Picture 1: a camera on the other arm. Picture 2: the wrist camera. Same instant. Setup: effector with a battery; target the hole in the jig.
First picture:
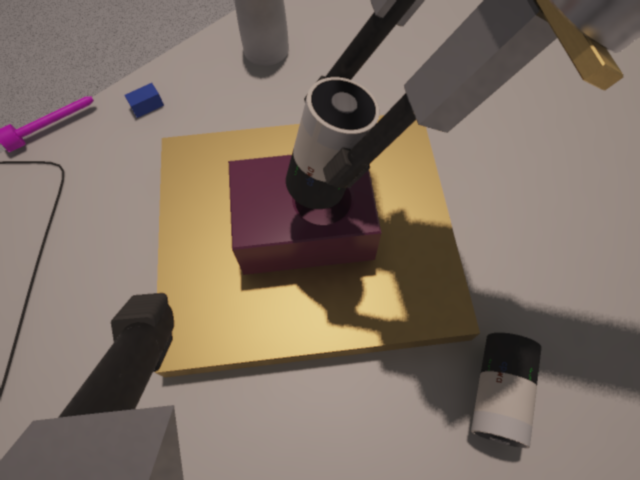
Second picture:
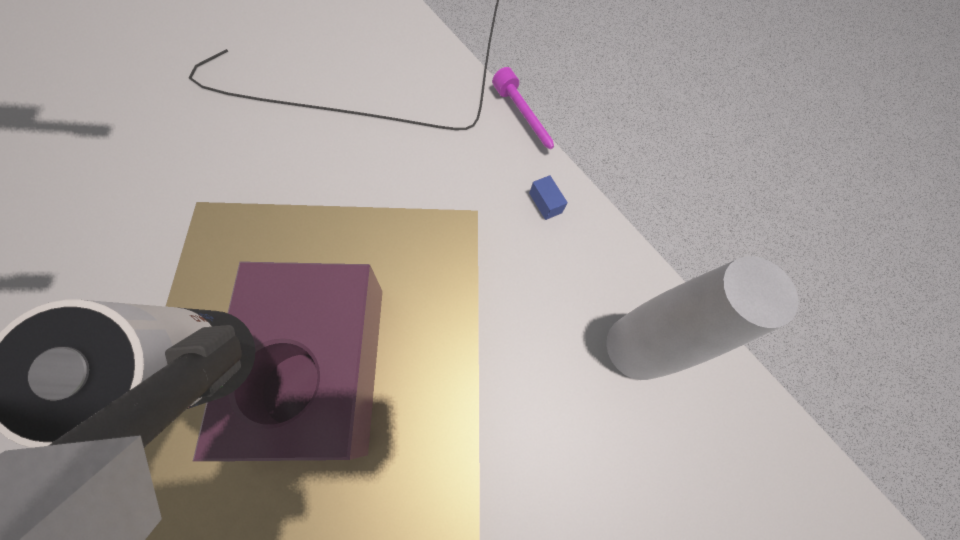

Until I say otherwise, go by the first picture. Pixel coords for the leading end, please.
[315, 184]
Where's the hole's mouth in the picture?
[323, 198]
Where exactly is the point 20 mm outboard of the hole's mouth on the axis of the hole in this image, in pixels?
[322, 181]
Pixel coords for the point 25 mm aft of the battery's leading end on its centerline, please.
[325, 155]
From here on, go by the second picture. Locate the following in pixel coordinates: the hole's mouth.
[274, 381]
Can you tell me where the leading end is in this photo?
[208, 355]
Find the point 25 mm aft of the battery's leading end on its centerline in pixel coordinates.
[165, 360]
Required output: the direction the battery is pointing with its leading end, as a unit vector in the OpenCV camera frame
[-0.12, 0.14, 0.98]
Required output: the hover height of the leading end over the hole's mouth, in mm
35.5 mm
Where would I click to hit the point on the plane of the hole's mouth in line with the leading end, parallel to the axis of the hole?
[251, 369]
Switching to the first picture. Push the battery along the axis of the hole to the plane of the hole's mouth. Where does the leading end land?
[316, 214]
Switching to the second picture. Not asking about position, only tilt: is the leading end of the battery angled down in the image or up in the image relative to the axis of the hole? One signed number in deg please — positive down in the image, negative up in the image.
-12
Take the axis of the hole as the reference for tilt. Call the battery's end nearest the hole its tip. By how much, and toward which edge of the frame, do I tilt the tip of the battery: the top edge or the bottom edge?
12° toward the bottom edge
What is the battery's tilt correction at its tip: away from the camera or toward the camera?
The tip needs 7° toward the camera.
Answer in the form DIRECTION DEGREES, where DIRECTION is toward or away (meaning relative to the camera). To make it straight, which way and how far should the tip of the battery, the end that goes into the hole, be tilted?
toward 7
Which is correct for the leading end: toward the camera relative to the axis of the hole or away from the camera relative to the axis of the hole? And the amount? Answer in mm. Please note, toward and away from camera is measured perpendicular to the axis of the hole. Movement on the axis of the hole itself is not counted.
Away, 12.2 mm
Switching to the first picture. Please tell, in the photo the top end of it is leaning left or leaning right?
right
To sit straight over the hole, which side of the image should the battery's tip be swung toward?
Right
